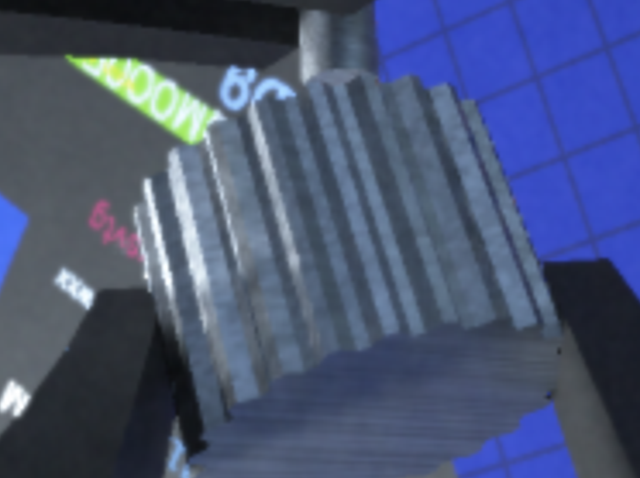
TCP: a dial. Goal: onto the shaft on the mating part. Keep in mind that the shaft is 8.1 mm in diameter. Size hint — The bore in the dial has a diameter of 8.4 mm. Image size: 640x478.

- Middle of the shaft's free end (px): x=341, y=87
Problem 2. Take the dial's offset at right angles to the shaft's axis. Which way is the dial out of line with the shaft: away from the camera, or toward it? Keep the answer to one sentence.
It is out of line toward the camera.
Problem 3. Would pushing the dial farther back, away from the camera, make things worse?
No
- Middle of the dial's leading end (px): x=313, y=178
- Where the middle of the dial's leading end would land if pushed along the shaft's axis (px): x=307, y=77
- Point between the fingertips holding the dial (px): x=357, y=335
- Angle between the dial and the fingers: 47°
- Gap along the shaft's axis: 11 mm
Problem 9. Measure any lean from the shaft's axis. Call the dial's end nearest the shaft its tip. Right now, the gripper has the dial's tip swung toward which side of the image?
Left
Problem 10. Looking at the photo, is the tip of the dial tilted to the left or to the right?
To the left.
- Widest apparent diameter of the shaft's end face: 79 px
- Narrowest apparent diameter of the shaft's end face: 36 px
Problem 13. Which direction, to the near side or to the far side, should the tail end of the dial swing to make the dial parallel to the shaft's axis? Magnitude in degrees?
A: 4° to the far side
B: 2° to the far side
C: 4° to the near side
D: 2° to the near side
A
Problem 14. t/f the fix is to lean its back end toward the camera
false
